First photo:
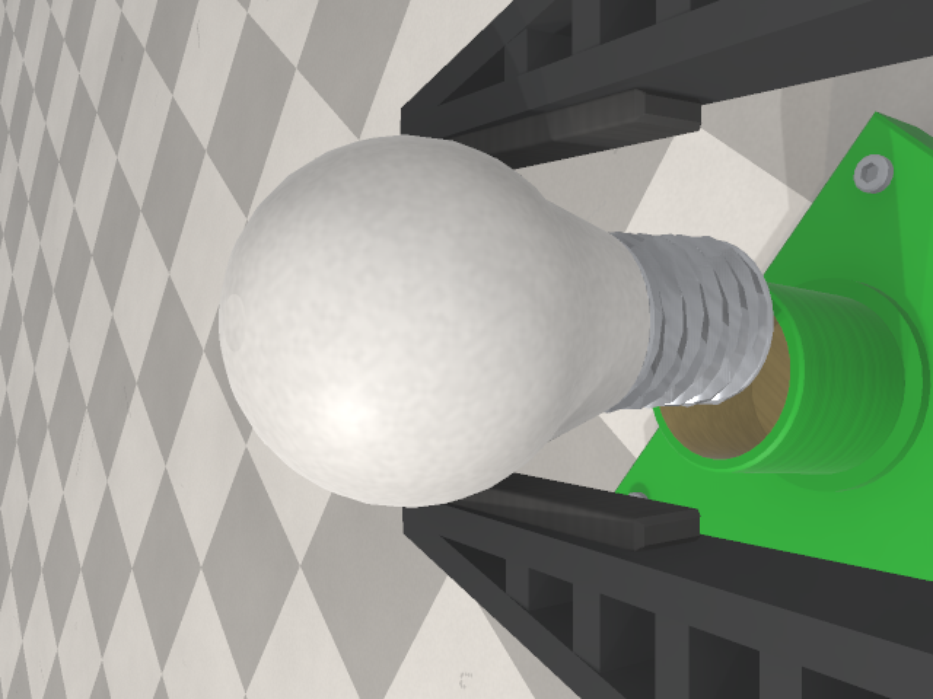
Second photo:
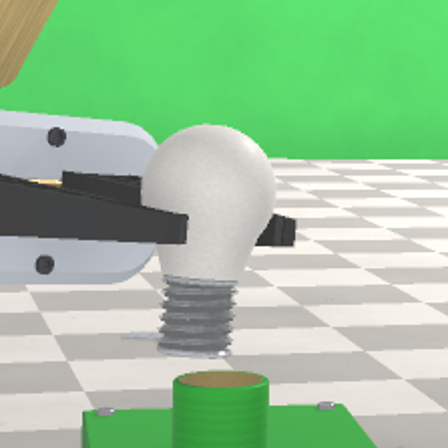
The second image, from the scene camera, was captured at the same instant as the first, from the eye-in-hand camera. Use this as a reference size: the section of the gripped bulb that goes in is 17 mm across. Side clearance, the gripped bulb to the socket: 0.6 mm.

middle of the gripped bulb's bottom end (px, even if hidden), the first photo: x=709, y=320
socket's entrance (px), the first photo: x=718, y=373
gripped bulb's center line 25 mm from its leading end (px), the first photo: x=512, y=321
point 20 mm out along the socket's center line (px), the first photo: x=577, y=359
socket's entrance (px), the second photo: x=221, y=379
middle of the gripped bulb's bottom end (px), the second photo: x=193, y=353
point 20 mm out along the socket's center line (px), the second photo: x=222, y=288
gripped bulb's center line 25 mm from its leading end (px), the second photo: x=204, y=239
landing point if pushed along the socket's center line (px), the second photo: x=193, y=380
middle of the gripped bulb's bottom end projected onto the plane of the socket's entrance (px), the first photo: x=746, y=326
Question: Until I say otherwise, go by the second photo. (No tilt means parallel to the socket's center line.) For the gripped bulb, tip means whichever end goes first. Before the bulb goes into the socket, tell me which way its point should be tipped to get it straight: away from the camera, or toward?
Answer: Away
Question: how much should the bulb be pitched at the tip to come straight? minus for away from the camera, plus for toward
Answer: -4°
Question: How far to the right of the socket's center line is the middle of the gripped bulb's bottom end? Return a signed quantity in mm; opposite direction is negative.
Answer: -6.0
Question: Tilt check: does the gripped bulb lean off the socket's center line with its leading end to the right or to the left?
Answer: left
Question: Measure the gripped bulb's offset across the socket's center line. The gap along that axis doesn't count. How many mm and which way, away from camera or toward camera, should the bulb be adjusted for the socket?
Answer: 1.0 mm away from the camera.
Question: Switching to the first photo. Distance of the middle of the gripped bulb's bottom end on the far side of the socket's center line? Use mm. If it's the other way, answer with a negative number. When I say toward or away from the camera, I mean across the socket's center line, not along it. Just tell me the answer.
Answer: -3.0
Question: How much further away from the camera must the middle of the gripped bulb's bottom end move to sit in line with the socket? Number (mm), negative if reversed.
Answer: 3.0
